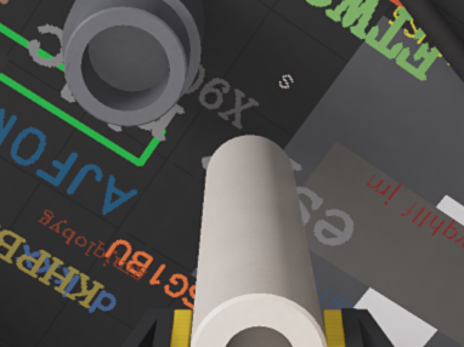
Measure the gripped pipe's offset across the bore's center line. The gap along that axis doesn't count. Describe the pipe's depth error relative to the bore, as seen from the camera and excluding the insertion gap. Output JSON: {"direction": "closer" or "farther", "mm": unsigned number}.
{"direction": "farther", "mm": 14}
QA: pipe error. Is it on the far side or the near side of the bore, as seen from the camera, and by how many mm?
Far side, 14 mm
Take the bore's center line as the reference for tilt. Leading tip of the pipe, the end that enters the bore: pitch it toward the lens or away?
Toward the lens
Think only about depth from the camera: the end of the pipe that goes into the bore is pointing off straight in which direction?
Away from the camera
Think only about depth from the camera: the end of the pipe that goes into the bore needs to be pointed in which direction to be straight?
Toward the camera
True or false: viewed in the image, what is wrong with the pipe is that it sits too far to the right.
True
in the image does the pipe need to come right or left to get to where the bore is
left
